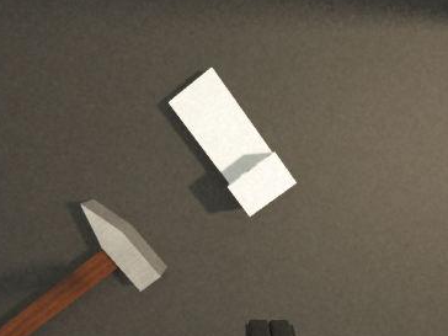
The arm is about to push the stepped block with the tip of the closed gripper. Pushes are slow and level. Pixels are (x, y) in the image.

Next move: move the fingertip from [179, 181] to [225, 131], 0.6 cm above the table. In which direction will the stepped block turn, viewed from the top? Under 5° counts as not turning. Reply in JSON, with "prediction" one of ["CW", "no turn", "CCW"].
{"prediction": "CW"}
